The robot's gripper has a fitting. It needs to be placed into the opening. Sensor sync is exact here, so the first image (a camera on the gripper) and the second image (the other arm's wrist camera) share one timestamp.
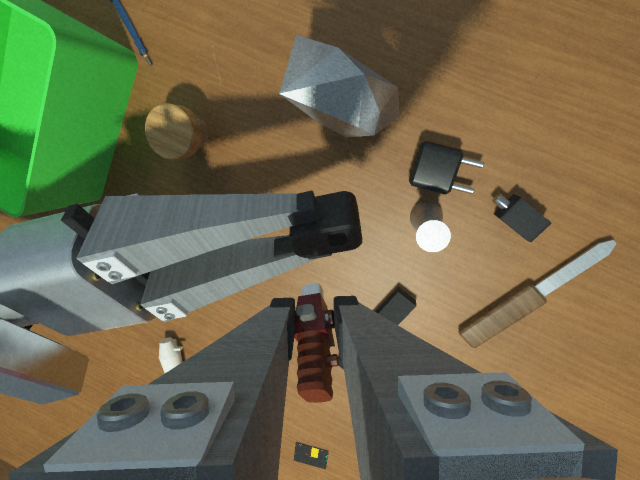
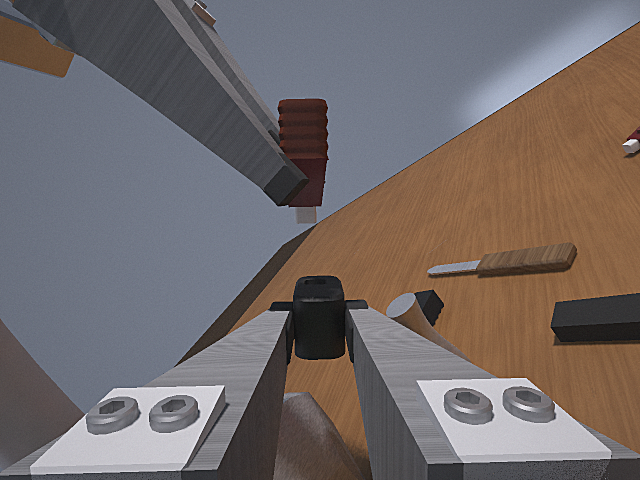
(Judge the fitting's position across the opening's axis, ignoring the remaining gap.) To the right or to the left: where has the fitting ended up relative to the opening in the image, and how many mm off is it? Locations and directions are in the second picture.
To the left, 3 mm

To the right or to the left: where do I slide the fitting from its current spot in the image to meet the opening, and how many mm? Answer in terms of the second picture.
To the right, 3 mm

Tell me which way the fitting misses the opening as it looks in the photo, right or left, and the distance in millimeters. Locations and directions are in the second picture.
Left, 3 millimeters

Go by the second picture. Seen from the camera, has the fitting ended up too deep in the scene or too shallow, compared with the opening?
Too shallow
